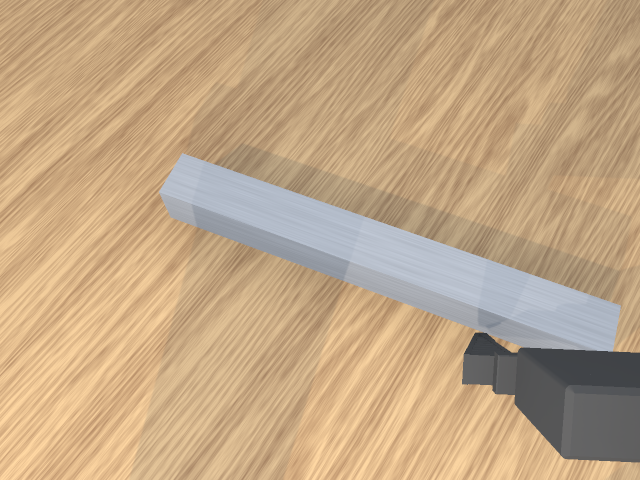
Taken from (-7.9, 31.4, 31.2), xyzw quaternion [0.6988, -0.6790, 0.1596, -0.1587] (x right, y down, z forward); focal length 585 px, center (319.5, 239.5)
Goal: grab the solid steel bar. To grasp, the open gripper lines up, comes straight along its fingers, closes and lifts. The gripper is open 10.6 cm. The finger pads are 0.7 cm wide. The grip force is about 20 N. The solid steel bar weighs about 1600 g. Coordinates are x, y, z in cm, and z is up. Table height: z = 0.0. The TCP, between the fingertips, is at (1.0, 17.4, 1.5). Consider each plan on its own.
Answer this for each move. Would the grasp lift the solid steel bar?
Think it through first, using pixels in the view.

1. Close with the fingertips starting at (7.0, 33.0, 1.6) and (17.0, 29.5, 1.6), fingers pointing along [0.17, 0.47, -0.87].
Open fingertips: (293, 231) and (355, 94)
Their height above the table: 1.6 cm
Way in: a finger hits the solid steel bar at (311, 231).
Answer: No

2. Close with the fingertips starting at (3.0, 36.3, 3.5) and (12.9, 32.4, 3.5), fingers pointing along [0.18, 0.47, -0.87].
Open fingertips: (225, 283) and (308, 127)
Their height above the table: 3.5 cm
Way in: clear.
Between the pads: nothing. They close 0.4 cm short of it.
Answer: No
